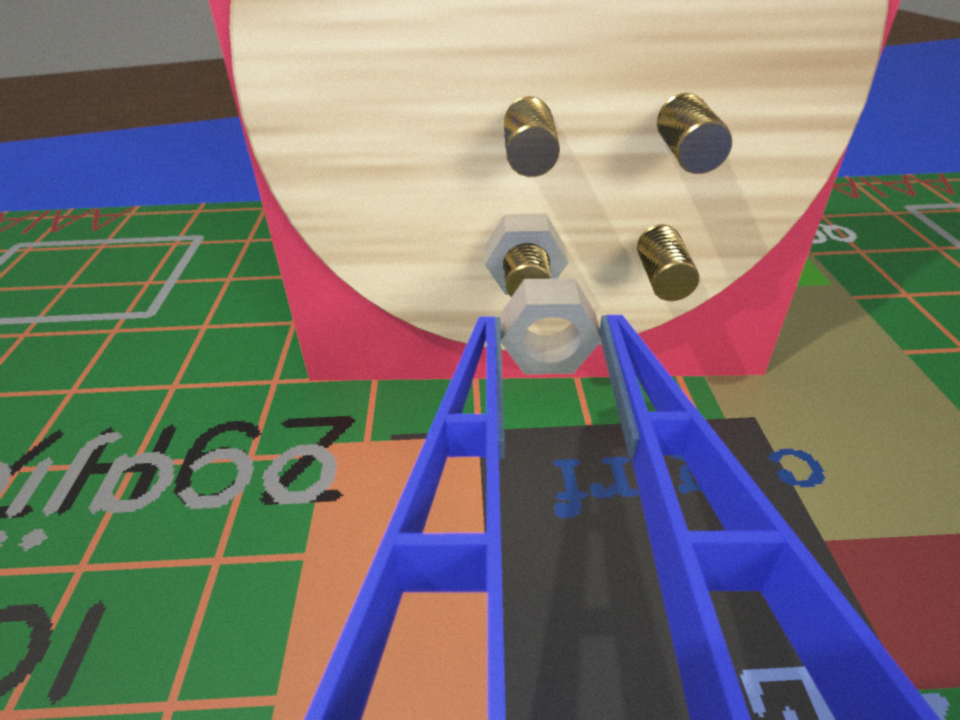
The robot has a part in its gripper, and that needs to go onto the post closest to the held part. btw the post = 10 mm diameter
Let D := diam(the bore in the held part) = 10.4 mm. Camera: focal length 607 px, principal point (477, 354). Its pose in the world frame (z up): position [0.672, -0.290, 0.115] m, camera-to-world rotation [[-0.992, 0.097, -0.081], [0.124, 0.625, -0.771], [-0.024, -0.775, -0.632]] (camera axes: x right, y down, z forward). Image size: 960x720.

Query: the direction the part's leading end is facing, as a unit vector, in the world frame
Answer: [-0.13, -0.99, 0.00]
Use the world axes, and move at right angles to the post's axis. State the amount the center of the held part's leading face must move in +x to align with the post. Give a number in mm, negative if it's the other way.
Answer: +3
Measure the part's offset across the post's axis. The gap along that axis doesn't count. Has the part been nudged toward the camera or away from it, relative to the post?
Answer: Toward it
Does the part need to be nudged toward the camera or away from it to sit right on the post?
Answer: Away from it
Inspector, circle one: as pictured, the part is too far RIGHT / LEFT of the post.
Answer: Right
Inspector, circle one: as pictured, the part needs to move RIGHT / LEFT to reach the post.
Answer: Left
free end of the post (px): (528, 285)
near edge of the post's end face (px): (526, 265)
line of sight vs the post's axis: 33°
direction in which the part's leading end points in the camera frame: [0.01, -0.63, 0.78]
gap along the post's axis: 12 mm
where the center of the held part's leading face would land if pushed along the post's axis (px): (542, 279)
